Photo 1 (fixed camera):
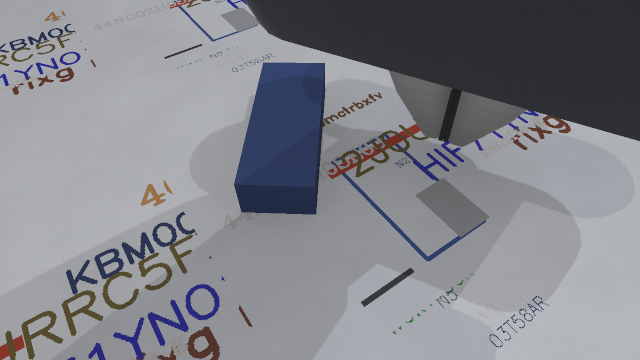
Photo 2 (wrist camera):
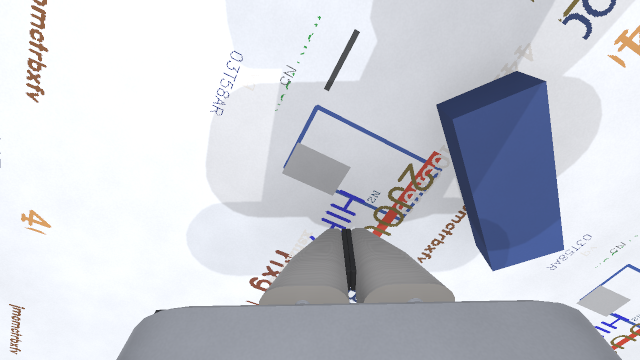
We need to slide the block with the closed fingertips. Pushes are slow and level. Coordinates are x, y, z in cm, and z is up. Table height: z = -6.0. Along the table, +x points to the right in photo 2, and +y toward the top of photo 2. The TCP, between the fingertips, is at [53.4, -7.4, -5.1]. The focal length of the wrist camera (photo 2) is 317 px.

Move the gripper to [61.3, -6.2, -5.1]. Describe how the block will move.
It slides, and turns counterclockwise by about 40° (seen from above).
